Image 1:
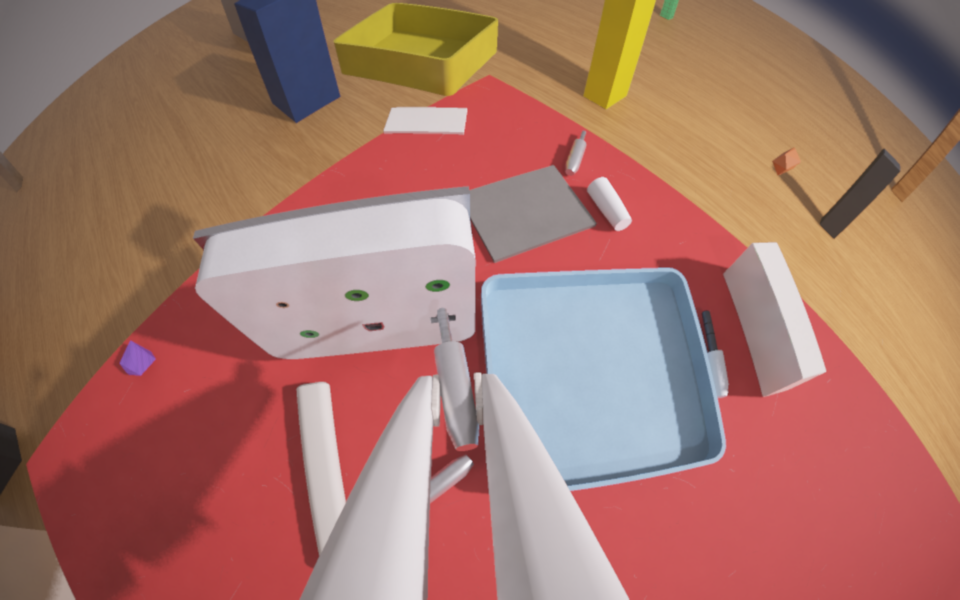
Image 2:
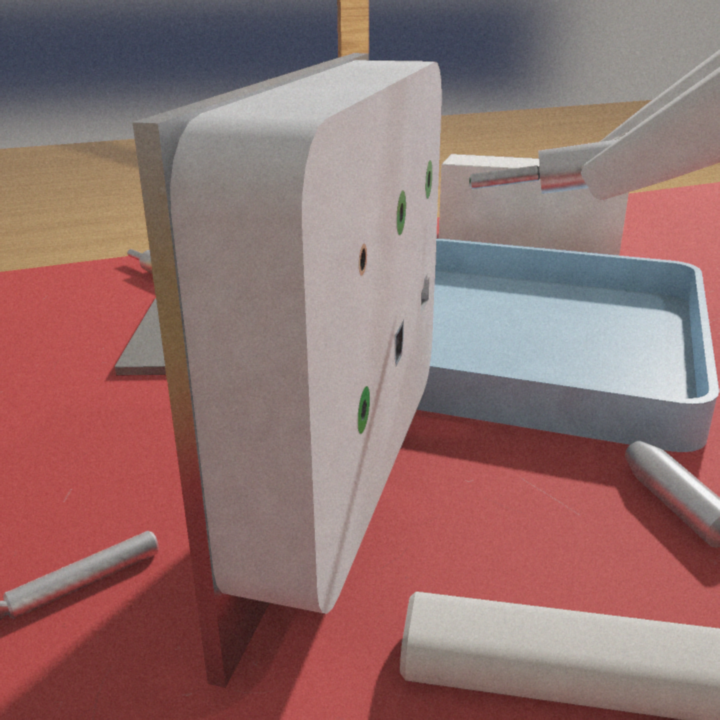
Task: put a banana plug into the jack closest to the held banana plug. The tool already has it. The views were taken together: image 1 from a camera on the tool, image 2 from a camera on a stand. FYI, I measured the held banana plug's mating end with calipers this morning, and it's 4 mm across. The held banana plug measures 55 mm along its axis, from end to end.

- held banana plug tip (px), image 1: [441, 309]
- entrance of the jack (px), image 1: [437, 285]
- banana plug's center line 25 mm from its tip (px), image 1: [451, 366]
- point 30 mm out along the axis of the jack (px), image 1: [445, 356]
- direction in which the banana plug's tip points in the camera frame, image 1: [-0.19, -0.79, 0.58]
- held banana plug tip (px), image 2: [469, 181]
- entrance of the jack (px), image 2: [428, 179]
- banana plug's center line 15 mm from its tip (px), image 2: [528, 174]
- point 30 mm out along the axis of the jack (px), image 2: [545, 186]
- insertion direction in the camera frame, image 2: [-0.96, -0.11, 0.24]
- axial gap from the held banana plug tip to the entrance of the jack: 10.7 mm
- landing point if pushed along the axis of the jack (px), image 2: [429, 179]
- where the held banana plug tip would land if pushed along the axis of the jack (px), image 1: [439, 285]
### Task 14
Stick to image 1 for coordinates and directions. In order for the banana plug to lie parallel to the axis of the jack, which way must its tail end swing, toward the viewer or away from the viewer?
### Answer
away
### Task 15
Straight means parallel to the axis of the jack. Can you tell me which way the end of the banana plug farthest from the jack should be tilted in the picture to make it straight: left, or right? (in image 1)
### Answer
Left
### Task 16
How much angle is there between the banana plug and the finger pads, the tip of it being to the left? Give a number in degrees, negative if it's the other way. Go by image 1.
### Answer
8
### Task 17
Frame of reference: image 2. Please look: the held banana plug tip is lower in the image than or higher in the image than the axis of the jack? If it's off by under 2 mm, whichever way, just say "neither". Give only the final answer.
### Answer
neither
